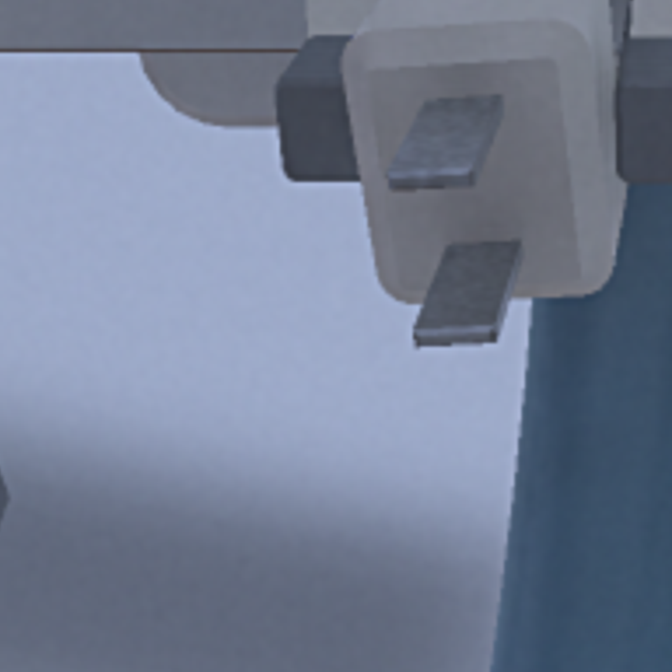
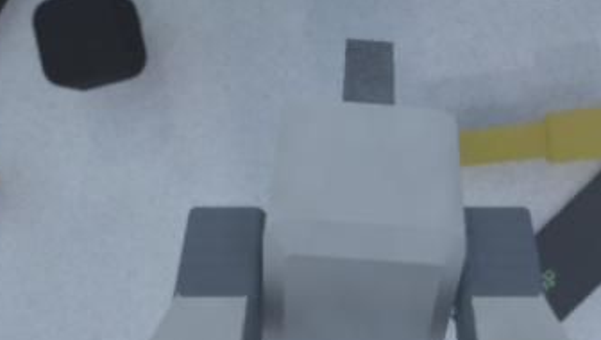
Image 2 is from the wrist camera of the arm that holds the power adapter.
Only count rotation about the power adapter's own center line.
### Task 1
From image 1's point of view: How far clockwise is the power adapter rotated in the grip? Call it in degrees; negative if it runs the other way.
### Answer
-5

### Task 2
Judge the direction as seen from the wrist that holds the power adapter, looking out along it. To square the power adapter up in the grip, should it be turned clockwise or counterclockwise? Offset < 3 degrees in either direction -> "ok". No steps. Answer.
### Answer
Counterclockwise

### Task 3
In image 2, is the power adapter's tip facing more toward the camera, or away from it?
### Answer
Away
